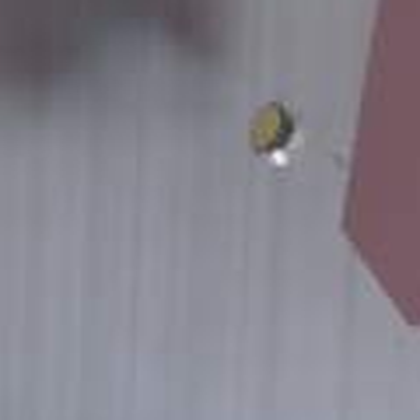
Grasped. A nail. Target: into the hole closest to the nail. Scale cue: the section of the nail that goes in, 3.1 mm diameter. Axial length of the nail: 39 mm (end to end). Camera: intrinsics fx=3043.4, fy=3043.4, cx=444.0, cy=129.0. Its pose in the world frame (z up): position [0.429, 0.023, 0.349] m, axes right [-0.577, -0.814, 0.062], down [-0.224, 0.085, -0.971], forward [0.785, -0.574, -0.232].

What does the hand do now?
It's lined up and straight, so push it straight in.

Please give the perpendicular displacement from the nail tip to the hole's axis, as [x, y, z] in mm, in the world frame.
[0.0, 0.0, 0.0]

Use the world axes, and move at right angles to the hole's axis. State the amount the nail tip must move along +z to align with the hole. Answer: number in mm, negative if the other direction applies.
0

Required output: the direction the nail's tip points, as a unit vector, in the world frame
[1.00, 0.01, 0.00]

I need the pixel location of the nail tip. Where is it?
(330, 154)

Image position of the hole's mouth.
(278, 132)

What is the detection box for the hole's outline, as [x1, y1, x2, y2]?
[257, 108, 298, 155]

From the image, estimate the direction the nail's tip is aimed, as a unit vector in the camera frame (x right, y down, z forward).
[-0.58, -0.22, 0.78]

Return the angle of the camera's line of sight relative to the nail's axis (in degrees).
36.8

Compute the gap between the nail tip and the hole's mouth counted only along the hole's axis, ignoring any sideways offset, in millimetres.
7

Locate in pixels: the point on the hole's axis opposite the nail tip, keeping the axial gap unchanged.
(331, 154)

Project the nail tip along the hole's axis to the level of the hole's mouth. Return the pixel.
(277, 132)
